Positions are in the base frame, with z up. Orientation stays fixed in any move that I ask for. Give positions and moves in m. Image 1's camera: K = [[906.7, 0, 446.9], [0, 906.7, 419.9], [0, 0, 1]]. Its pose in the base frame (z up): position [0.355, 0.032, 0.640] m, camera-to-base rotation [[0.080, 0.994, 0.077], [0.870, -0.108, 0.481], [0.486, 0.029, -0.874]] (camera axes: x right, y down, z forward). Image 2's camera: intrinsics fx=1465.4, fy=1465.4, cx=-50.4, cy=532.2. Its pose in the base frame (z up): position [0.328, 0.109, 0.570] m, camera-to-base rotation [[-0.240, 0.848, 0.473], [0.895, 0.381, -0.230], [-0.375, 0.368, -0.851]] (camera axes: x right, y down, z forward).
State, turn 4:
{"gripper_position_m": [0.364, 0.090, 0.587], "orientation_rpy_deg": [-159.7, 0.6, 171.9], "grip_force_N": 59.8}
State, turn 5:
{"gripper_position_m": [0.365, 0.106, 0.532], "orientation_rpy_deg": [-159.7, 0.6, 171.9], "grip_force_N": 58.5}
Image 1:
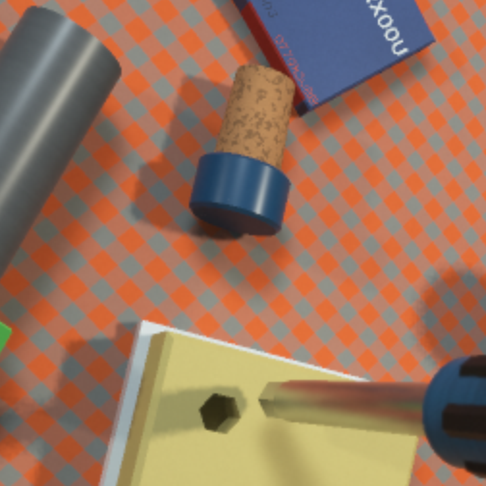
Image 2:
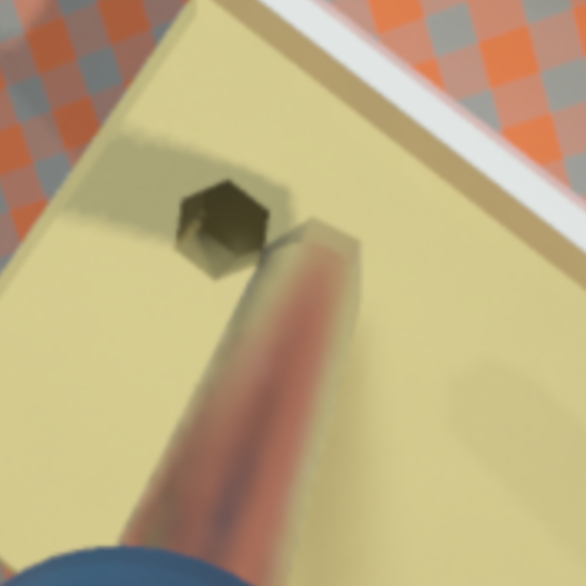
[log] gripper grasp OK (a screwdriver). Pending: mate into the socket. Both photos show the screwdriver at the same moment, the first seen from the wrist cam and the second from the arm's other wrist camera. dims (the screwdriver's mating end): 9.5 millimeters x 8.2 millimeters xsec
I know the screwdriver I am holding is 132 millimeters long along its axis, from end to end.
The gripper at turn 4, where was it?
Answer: [0.364, 0.090, 0.587]
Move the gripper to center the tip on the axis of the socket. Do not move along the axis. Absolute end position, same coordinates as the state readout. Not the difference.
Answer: [0.367, 0.095, 0.532]
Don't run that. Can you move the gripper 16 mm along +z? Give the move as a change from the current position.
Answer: [0.000, 0.000, 0.016]
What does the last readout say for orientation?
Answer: [-159.7, 0.6, 171.9]
